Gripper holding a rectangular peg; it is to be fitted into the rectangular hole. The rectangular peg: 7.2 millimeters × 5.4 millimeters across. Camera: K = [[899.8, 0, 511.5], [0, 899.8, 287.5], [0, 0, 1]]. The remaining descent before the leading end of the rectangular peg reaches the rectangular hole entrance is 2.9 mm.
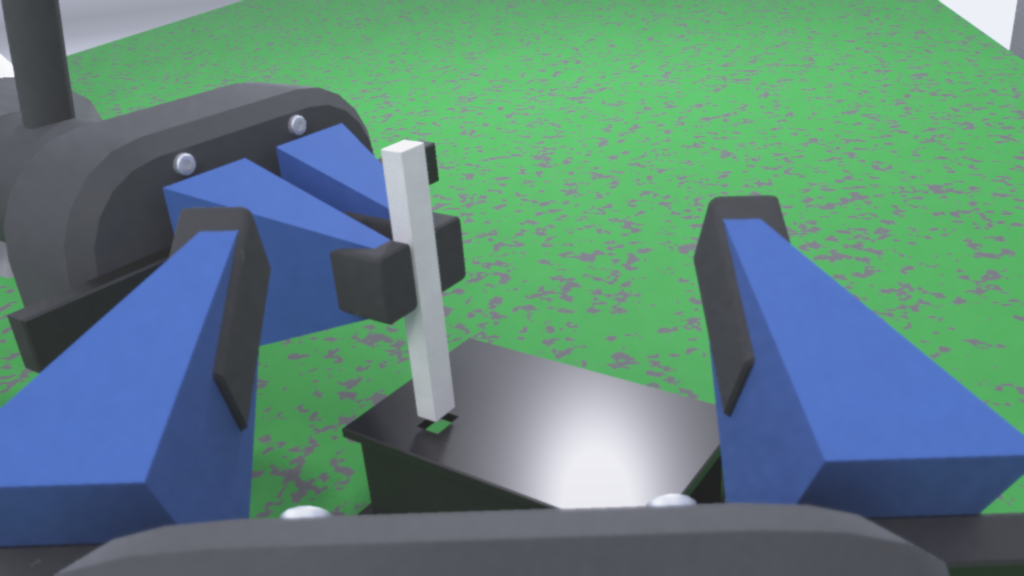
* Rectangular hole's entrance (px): (438, 421)
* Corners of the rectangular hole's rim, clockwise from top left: (416, 426), (438, 409), (459, 416), (437, 433)
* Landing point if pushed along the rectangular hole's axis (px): (437, 421)
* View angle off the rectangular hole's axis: 57°
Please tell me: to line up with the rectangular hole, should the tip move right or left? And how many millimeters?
0.0 mm
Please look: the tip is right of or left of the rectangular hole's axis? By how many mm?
0.0 mm
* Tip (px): (436, 411)
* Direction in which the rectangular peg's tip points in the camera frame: [0.07, 0.90, 0.42]
